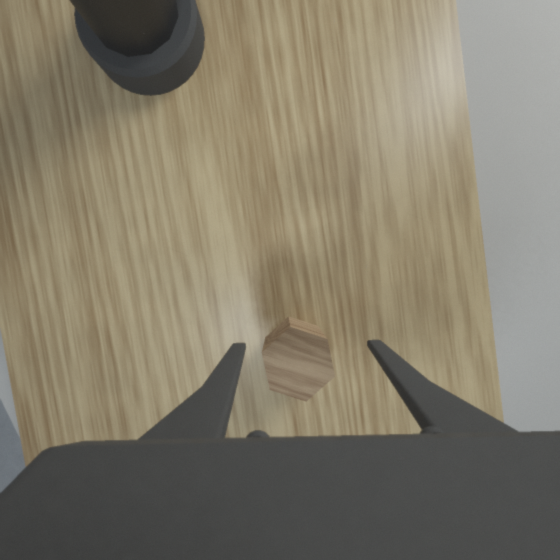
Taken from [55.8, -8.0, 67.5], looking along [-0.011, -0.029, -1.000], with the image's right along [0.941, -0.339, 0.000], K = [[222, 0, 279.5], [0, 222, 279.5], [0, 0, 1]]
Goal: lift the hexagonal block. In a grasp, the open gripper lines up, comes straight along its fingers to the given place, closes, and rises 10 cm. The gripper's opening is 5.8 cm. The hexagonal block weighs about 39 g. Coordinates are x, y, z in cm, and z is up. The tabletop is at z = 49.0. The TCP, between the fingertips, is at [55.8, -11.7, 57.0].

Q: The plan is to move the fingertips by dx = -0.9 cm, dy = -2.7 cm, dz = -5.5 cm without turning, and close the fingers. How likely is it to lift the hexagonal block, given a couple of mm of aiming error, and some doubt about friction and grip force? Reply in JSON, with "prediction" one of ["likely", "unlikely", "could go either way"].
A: {"prediction": "likely"}

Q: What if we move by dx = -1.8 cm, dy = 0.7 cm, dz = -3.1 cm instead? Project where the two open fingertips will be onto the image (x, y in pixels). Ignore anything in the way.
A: [222, 328] and [315, 326]

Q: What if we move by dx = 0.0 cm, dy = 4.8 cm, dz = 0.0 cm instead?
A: [211, 250] and [333, 248]
